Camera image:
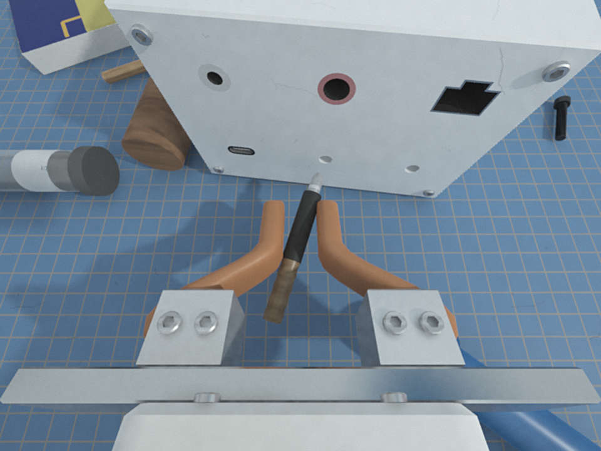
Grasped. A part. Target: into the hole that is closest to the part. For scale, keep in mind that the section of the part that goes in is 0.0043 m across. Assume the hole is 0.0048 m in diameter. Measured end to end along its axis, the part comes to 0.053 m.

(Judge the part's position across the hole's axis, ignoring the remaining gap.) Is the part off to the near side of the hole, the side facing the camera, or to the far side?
near

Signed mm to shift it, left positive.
-1.8 mm

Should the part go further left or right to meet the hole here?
right

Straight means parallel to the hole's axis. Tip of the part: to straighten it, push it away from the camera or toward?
Away

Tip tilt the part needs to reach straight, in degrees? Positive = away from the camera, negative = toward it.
+4°

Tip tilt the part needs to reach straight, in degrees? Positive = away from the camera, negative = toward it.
+4°

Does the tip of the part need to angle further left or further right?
Further left

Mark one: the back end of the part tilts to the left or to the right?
left
